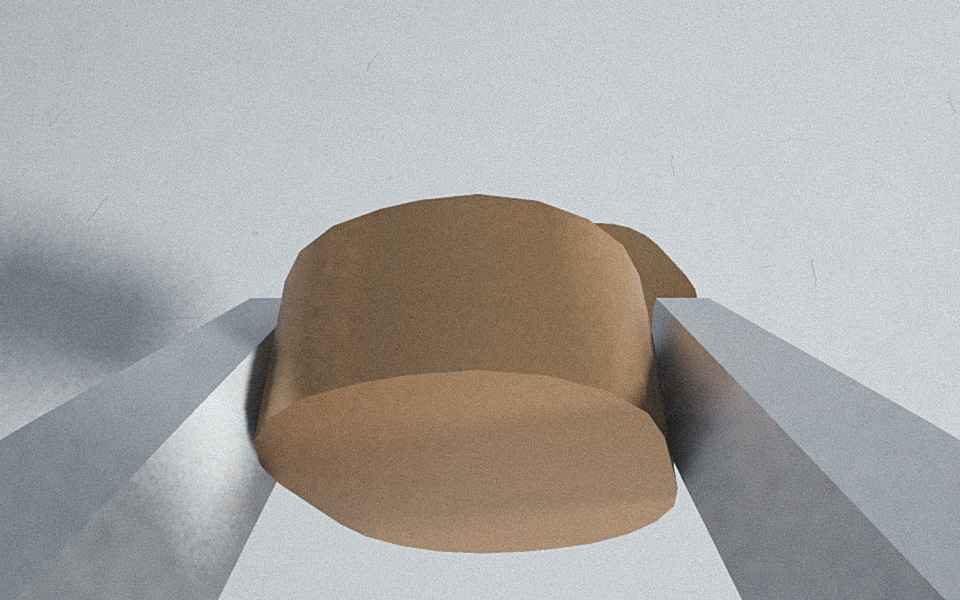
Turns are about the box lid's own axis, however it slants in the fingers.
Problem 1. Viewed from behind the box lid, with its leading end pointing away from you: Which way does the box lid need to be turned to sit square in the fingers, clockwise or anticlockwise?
Clockwise
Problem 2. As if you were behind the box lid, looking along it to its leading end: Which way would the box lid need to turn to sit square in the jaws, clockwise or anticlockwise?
Clockwise
